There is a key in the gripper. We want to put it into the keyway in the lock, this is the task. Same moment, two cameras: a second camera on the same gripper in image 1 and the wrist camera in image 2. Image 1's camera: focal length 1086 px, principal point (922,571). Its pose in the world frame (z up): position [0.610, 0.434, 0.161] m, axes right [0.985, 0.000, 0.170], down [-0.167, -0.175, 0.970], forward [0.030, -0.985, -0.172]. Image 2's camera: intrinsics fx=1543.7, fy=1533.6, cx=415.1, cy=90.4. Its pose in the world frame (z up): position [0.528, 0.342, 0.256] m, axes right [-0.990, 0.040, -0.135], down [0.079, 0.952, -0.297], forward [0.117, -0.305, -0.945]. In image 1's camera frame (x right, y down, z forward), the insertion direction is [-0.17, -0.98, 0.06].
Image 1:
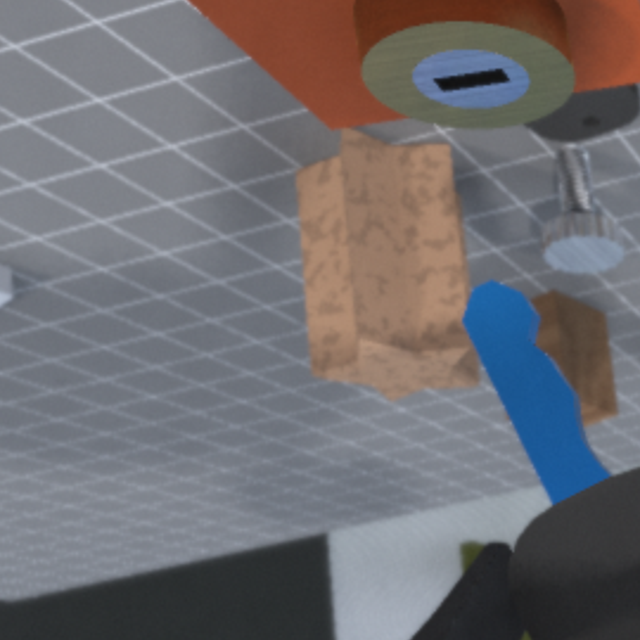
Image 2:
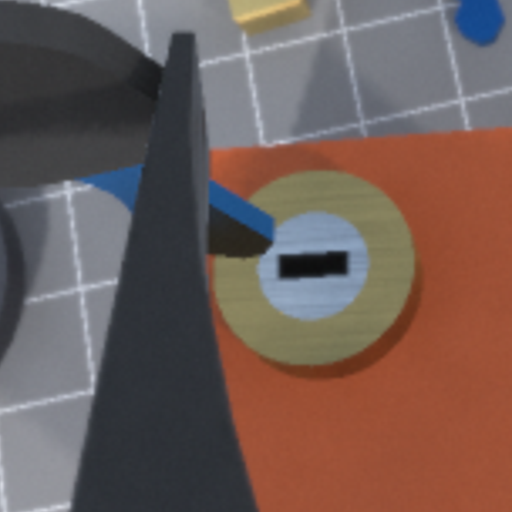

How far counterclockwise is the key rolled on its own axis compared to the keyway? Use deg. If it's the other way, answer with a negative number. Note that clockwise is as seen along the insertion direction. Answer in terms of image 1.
+1

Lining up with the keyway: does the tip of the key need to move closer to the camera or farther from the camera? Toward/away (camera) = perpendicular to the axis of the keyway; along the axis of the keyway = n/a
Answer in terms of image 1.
farther
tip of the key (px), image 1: (486,287)
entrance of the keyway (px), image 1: (472,80)
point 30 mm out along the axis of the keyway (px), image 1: (504,298)
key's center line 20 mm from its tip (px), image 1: (556,430)
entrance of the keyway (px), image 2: (313,265)
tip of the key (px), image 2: (254,245)
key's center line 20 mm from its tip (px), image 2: (150,185)
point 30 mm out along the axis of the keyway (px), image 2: (259,185)
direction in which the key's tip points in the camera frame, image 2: [0.42, 0.38, 0.82]
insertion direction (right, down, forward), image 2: [0.14, 0.40, 0.91]
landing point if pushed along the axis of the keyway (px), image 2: (311,320)
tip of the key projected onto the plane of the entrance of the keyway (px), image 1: (451,49)

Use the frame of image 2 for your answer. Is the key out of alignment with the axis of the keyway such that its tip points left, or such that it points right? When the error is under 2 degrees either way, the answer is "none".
right

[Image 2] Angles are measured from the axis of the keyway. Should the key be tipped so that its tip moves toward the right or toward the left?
Its tip should move toward the left.
